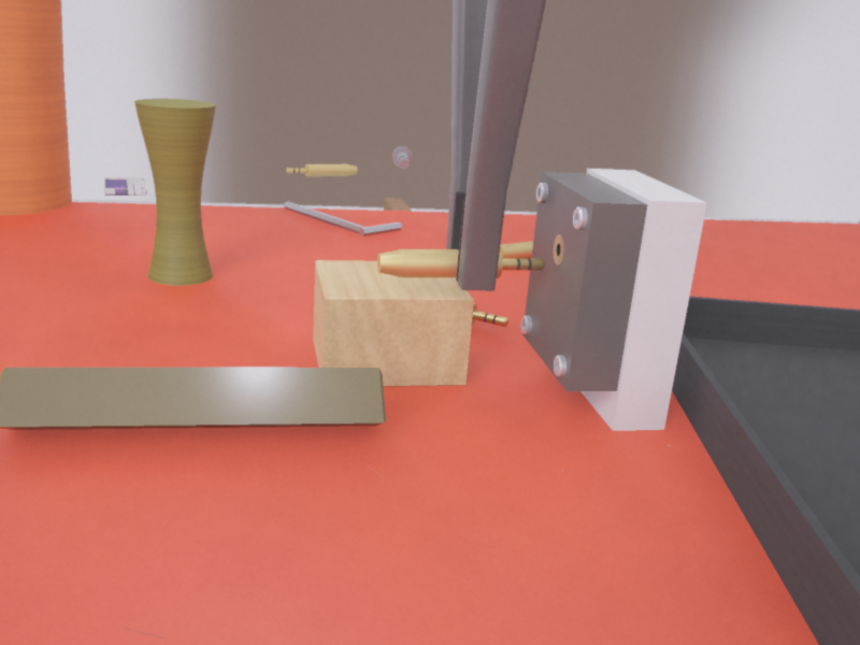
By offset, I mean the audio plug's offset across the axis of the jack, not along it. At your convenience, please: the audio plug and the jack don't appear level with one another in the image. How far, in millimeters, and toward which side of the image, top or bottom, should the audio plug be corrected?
Toward the top, 4.4 mm
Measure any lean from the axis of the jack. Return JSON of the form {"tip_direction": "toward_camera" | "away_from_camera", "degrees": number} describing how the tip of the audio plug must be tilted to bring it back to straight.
{"tip_direction": "toward_camera", "degrees": 2.4}
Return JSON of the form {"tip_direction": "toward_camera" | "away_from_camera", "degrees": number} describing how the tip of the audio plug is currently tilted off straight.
{"tip_direction": "away_from_camera", "degrees": 2.4}
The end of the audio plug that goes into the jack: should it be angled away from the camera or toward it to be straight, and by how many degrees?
Toward the camera, 2.4°
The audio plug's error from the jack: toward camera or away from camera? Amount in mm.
Away from camera, 7.3 mm.
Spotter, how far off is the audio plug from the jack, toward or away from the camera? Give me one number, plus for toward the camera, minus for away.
-7.3 mm
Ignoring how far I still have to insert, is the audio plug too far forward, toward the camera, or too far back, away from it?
It's too far back.
